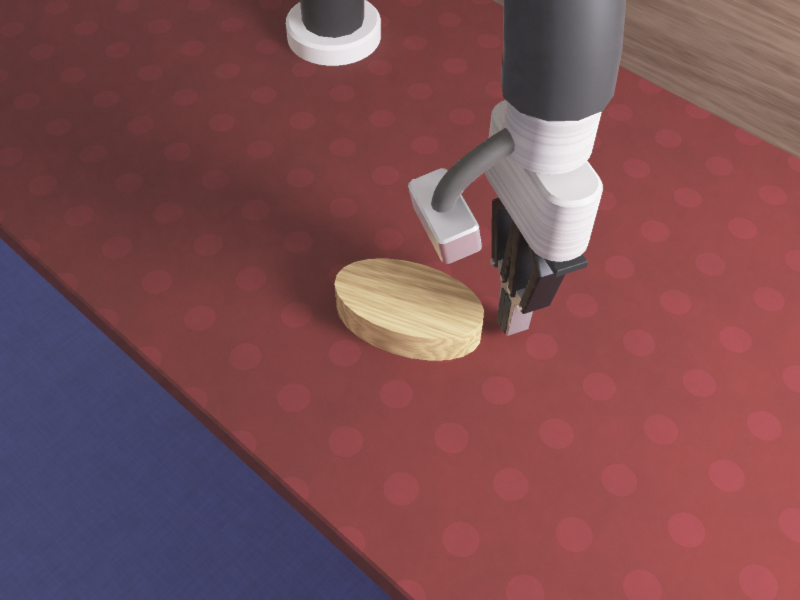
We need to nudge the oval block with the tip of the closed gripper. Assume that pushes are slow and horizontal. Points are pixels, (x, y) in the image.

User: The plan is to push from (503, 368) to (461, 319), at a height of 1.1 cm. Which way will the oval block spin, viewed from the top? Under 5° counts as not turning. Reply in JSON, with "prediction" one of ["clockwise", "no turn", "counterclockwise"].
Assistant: {"prediction": "counterclockwise"}
